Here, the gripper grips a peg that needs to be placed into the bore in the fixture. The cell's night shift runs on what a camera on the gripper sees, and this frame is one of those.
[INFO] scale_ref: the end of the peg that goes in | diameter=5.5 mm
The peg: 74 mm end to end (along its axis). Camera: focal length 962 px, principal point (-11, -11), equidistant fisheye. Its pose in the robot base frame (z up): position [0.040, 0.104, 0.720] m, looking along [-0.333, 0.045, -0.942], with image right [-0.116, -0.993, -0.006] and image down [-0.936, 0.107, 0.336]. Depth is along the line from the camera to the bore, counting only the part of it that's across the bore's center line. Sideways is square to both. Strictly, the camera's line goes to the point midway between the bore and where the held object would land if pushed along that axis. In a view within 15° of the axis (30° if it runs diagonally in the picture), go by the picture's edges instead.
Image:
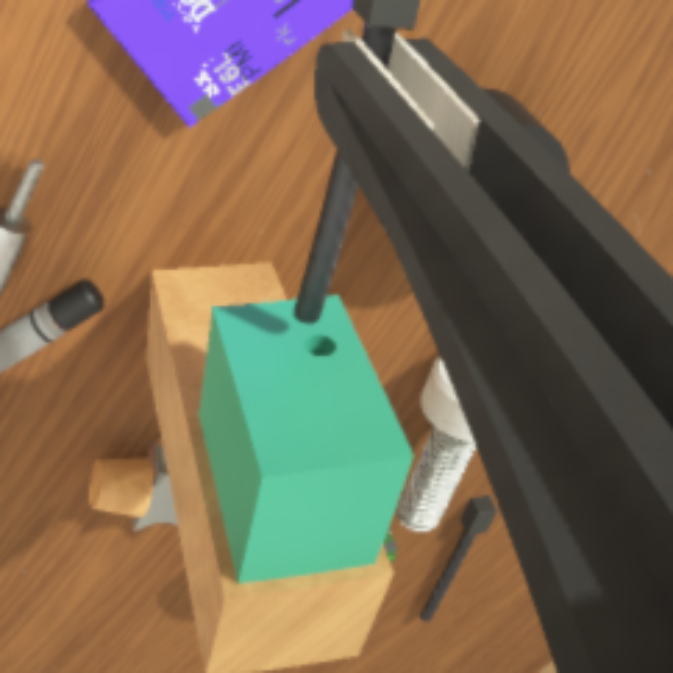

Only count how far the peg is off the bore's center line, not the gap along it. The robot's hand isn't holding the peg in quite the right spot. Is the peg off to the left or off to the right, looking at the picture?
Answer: It's off to the left.

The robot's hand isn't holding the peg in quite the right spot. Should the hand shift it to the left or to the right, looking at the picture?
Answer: It should shift it to the right.

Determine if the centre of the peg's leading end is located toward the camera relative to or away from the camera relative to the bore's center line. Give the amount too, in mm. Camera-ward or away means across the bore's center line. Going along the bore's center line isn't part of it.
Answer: Away, 1.7 mm

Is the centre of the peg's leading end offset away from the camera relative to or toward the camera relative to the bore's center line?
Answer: Away

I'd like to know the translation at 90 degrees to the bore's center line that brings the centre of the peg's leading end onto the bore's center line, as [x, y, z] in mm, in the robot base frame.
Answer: [-0.2, -2.8, 3.0]

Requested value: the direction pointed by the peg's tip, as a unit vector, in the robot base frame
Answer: [-0.98, 0.18, -0.01]

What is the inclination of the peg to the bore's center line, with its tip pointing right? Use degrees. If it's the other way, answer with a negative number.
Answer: -5

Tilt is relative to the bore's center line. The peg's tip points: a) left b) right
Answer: a

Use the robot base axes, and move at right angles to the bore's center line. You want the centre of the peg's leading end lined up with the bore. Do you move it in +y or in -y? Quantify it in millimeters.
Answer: -y, 2.8 mm
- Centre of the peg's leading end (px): (306, 314)
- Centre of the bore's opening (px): (320, 345)
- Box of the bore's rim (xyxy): [303, 334, 336, 356]
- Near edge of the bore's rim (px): (318, 356)
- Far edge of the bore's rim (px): (322, 335)
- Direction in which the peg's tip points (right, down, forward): [-0.06, 0.94, 0.34]
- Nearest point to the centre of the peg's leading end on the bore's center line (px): (324, 323)
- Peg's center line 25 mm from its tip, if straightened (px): (324, 205)
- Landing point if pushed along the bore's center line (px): (302, 337)
